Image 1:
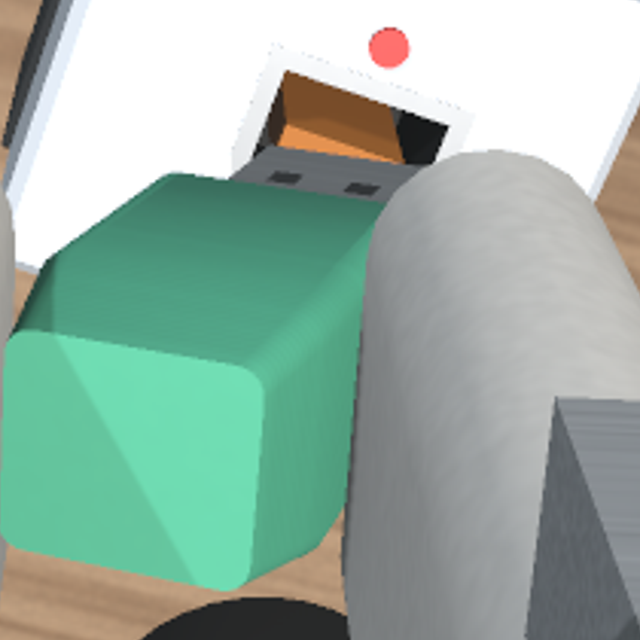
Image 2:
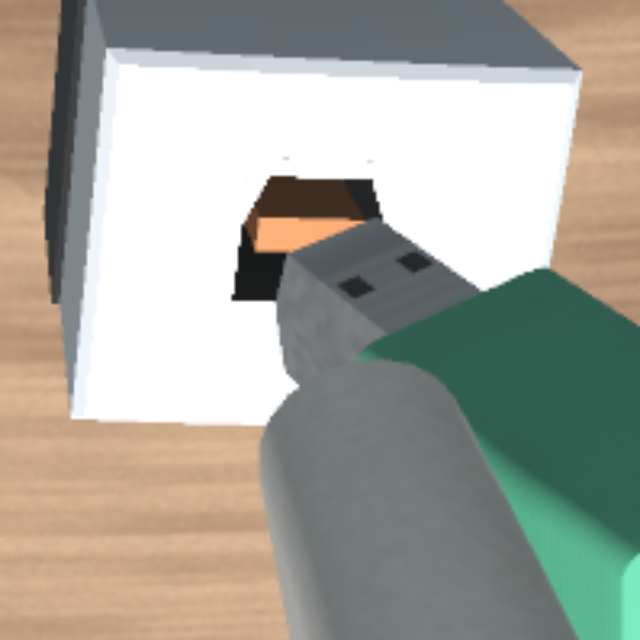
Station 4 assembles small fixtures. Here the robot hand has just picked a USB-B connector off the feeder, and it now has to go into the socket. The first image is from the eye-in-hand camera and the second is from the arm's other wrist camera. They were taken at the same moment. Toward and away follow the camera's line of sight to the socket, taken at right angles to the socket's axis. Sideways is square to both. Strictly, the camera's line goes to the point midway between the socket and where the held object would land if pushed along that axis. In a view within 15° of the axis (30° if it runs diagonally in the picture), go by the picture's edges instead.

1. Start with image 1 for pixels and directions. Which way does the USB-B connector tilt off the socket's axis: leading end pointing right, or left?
Right
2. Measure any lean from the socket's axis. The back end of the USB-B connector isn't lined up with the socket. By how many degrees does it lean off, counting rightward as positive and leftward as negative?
-16°
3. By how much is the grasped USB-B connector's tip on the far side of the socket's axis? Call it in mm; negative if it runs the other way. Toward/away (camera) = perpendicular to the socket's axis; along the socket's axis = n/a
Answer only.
0.2
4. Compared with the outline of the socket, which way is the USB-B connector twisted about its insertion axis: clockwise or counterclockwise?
It's twisted counterclockwise.
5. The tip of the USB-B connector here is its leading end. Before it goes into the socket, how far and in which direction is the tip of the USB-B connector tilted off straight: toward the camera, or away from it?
10° away from the camera
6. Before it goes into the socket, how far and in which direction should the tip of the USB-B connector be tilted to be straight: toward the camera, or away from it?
10° toward the camera
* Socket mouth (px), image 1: (338, 169)
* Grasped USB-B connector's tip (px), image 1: (346, 230)
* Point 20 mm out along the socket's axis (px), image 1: (367, 335)
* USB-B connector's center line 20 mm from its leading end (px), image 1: (223, 359)
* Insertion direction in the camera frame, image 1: [0.01, -0.38, 0.92]
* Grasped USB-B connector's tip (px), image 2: (338, 289)
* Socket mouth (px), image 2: (312, 240)
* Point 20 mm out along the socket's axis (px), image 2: (387, 400)
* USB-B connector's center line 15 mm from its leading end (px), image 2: (493, 413)
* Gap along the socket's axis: 7.6 mm
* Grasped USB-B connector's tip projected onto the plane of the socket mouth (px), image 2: (313, 236)
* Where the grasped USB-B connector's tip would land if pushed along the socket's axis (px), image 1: (337, 173)
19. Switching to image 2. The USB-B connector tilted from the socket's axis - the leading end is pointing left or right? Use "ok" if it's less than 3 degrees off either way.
Left
